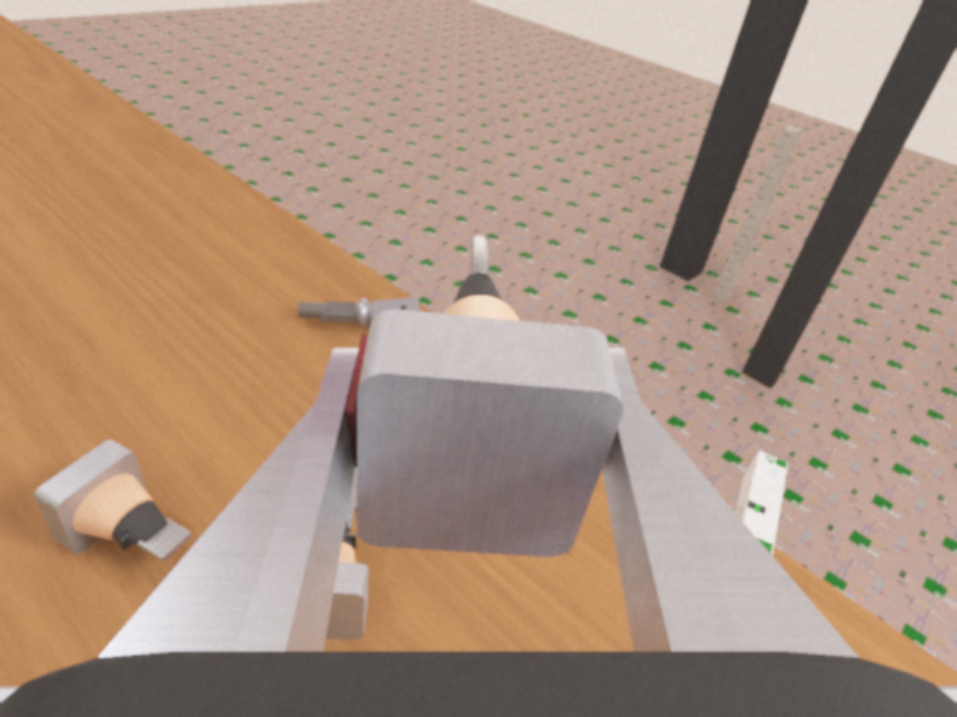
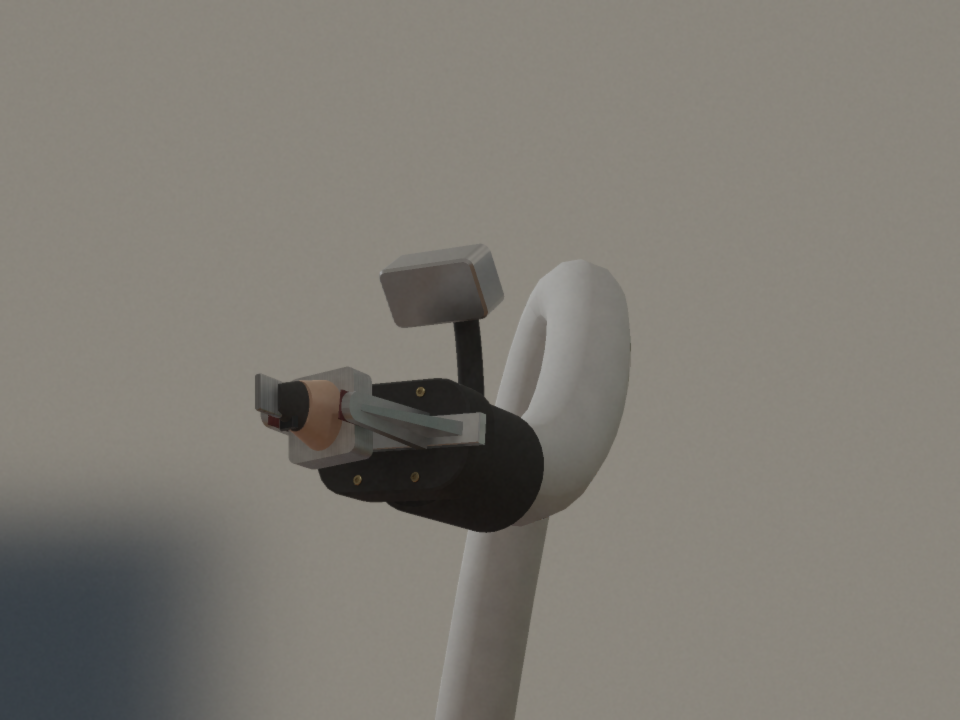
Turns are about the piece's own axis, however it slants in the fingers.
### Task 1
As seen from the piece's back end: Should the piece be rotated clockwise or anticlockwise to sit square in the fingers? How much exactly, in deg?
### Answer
Anticlockwise, 7 degrees
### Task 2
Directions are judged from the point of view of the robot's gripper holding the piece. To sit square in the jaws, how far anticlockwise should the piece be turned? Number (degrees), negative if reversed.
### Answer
7
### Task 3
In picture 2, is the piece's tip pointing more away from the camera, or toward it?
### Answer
Toward
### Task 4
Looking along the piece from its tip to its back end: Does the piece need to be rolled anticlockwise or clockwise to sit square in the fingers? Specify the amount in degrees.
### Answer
Clockwise, 7 degrees
